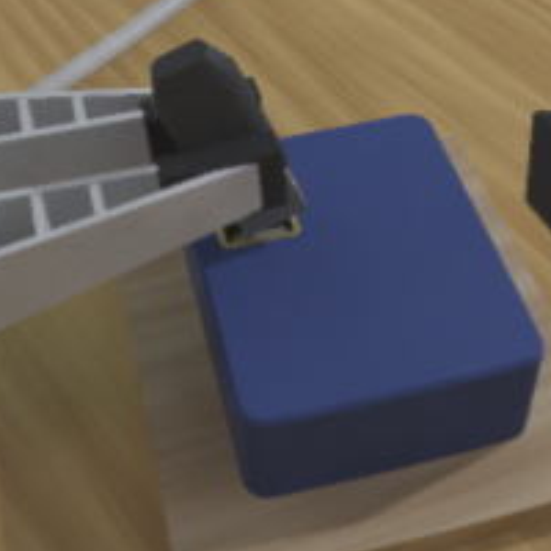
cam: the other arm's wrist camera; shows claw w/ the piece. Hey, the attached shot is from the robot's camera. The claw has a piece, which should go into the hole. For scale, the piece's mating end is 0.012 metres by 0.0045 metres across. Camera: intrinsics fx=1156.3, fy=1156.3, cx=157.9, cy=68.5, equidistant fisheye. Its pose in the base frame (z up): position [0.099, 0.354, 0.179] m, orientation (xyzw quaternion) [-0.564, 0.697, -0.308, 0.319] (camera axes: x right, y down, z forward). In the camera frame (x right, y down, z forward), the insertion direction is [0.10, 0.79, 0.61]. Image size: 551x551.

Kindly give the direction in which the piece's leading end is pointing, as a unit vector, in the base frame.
[0.02, -0.34, -0.94]
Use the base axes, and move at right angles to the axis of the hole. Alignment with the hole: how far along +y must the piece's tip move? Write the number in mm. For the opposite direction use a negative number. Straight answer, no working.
2.9
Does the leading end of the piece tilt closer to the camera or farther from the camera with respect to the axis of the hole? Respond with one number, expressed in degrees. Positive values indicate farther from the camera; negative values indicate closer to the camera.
5
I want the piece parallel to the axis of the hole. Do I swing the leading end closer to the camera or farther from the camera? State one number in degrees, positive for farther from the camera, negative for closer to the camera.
-5
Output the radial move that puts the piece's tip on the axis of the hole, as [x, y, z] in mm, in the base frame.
[1.2, 2.9, 0.0]
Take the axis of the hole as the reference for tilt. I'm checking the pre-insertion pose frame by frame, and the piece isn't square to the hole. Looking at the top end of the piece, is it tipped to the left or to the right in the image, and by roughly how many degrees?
To the left, about 19°
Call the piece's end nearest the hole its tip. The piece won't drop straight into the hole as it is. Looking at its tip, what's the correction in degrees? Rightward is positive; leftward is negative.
-19°
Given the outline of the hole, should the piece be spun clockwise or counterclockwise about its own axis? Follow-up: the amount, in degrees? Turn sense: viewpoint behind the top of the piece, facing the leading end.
1° clockwise
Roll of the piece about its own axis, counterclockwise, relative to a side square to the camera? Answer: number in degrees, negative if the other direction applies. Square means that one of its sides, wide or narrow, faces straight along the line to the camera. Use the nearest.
-8
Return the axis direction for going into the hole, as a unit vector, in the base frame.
[0.00, 0.00, -1.00]
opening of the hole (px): [257, 227]
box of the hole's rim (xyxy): [221, 211, 295, 244]
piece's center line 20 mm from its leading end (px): [231, 145]
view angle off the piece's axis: 43°
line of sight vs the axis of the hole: 44°
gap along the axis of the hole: 3.4 mm
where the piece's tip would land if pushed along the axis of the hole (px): [275, 229]
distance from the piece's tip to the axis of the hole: 3.1 mm
